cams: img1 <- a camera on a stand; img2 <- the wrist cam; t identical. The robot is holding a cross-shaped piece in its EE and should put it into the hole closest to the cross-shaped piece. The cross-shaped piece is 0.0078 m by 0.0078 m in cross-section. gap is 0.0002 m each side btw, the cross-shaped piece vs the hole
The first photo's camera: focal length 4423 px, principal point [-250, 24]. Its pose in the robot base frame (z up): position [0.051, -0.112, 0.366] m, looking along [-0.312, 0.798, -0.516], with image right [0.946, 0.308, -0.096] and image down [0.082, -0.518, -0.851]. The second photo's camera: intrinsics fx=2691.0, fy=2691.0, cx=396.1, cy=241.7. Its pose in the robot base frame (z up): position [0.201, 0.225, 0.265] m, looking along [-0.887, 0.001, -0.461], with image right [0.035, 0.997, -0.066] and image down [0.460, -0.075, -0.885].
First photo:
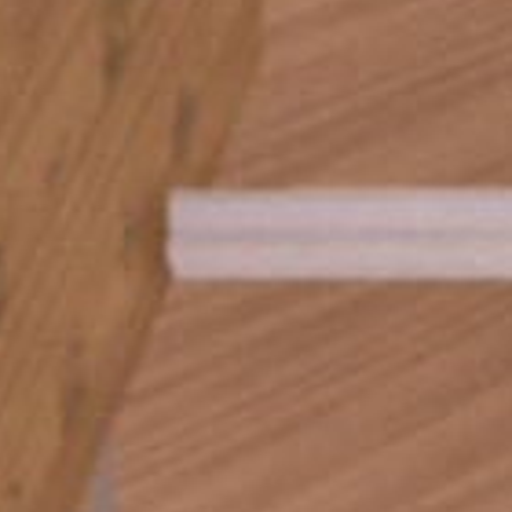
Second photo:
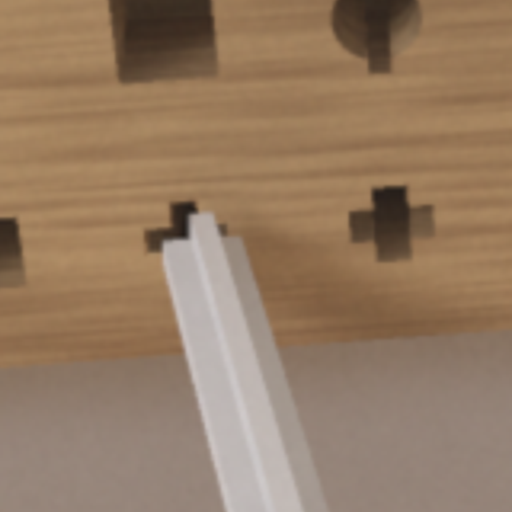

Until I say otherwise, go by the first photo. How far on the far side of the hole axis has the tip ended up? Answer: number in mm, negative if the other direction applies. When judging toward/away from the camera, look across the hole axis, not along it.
1

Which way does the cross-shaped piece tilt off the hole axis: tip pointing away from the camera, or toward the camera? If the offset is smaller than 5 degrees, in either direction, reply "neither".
Toward

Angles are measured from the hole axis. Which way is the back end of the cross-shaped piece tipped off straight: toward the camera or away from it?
The back end is tipped away from the camera.

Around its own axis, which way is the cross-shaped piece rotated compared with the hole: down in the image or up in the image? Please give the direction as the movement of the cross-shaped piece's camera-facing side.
Up

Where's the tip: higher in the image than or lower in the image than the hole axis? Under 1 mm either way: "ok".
Higher

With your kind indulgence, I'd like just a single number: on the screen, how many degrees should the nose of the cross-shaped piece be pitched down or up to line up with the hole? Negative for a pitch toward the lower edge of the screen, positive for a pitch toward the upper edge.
+6°

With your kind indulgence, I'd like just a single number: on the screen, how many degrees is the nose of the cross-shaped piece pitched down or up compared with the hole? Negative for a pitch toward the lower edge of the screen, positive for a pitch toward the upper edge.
-6°
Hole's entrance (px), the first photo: [130, 245]
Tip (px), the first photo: [170, 233]
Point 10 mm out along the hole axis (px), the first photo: [239, 256]
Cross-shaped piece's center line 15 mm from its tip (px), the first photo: [339, 233]
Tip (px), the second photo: [201, 248]
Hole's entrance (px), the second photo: [187, 239]
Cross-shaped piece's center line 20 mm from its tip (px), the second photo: [228, 341]
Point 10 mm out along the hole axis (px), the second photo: [184, 286]
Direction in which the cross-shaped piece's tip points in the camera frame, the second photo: [-0.19, -0.43, 0.88]
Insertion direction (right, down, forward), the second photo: [-0.04, -0.46, 0.89]
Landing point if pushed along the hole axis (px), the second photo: [202, 232]
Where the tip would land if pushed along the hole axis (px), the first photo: [133, 230]

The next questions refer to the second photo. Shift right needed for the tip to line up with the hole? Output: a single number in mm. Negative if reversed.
-1

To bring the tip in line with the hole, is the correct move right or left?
Left
